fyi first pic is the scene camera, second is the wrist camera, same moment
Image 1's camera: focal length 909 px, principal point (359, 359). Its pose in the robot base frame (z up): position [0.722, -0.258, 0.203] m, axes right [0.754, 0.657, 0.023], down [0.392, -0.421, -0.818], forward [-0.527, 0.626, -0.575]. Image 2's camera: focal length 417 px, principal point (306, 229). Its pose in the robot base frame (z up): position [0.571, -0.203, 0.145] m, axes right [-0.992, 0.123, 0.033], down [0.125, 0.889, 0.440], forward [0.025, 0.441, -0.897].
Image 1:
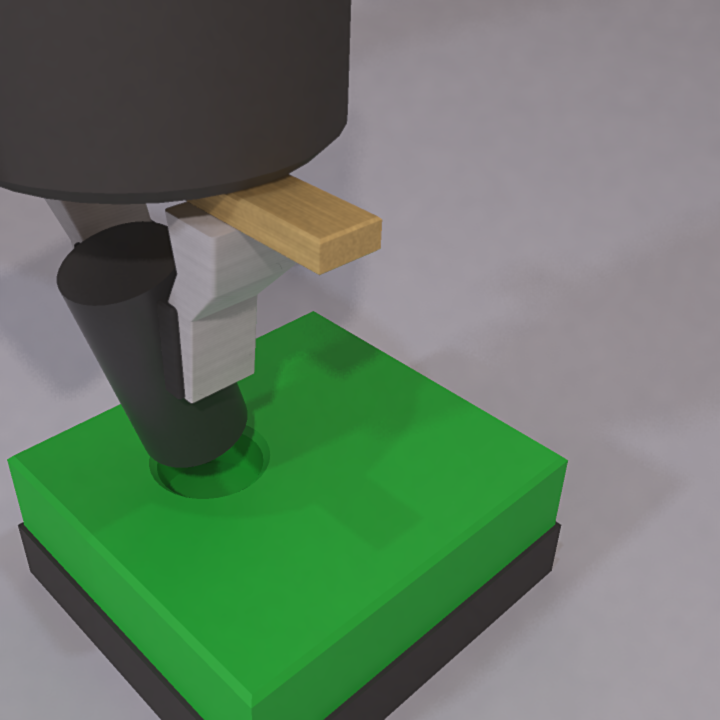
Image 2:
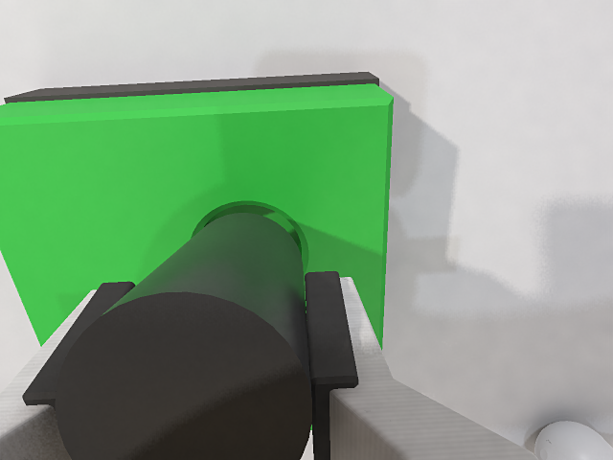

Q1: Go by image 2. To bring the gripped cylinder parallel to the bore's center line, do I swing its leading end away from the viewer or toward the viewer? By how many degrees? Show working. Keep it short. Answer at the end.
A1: Leading end at (244, 270)
30 mm back along its center line: (219, 330)
If it were straight, that would be at (224, 376)
The difference has a component of 40.1 px toward the viewer
At about 5.23 px/mm, that's 40.1 / 5.23 = 7.7 mm
Its tail end leans asin(7.7 / 30) = 15° that way, so its leading end points away from the viewer
So: Toward, 15°

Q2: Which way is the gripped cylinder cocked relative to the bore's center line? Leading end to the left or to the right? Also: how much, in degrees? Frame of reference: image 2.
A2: Right, 4°

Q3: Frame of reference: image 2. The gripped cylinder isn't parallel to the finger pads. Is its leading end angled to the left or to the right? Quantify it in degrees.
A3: 0°

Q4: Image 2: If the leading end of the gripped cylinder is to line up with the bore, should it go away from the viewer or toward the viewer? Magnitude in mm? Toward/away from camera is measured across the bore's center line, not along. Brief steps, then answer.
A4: Image 2: leading end at (244, 270), bore at (249, 256)
Image 1: leading end at (195, 424), bore at (210, 456)
Let g be the gap along the axis, d the offset away from image 2's camera, and s the offset to the right in image 2
s ≈ -0.5 mm
In image 2 it looks 3.2 mm out along the axis: 0.5 g + 0.86 d = 3.2
In image 1 it looks 7.9 mm out along the axis: 0.76 g + 0.2 d + 0.62 s = 7.9
Solving: g = 11.6 mm, d = -3.0 mm
So: Away, 3.0 mm
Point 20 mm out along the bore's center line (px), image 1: (203, 390)
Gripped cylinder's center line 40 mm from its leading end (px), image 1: (135, 296)
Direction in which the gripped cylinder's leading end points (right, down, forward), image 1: [0.17, 0.69, 0.70]
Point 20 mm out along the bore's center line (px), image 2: (240, 305)
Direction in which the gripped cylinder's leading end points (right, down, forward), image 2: [-0.03, -0.19, 0.98]
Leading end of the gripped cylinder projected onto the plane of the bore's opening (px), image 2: (249, 244)
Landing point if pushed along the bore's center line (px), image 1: (198, 462)

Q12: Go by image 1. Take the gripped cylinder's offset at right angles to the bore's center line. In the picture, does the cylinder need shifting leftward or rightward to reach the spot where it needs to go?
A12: It needs shifting rightward.

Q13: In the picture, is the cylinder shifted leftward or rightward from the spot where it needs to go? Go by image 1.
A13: It's shifted leftward.

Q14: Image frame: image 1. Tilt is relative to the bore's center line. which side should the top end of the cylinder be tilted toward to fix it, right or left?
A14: right

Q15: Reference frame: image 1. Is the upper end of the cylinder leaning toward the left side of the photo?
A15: Yes
